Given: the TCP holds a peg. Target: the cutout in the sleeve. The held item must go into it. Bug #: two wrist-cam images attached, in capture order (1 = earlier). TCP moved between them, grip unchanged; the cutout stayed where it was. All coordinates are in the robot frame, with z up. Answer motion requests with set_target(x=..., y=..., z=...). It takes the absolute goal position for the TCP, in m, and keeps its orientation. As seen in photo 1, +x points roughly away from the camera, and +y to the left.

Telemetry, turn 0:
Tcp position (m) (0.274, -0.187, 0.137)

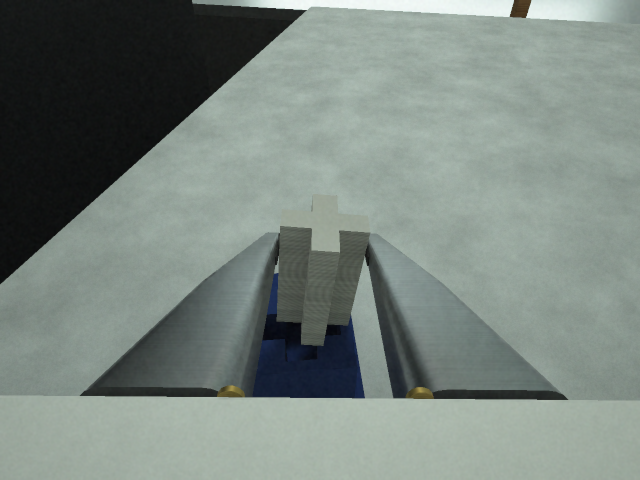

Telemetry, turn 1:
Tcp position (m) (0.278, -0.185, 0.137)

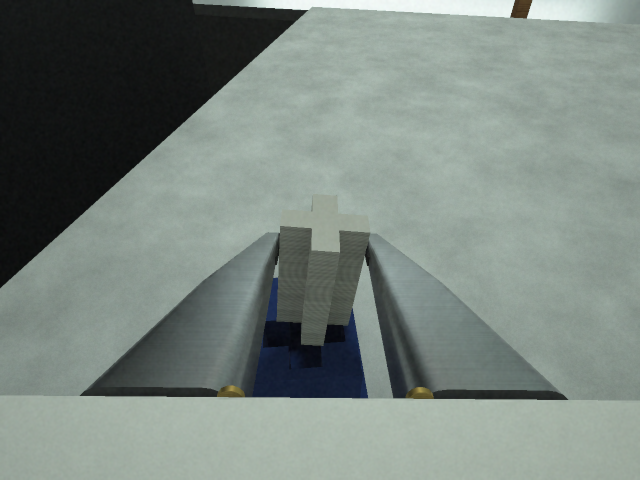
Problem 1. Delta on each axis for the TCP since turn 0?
(0.004, 0.002, 0.000)

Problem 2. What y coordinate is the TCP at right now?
-0.185 m

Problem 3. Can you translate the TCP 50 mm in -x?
set_target(x=0.228, y=-0.185, z=0.137)
